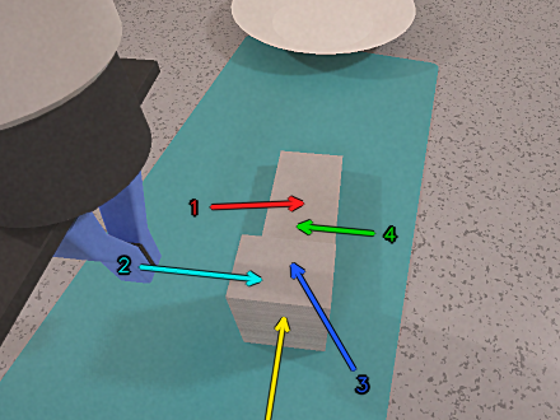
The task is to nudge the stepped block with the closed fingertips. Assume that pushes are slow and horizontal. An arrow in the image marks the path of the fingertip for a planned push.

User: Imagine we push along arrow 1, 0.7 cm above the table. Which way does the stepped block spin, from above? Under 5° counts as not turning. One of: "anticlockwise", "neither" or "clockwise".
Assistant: clockwise
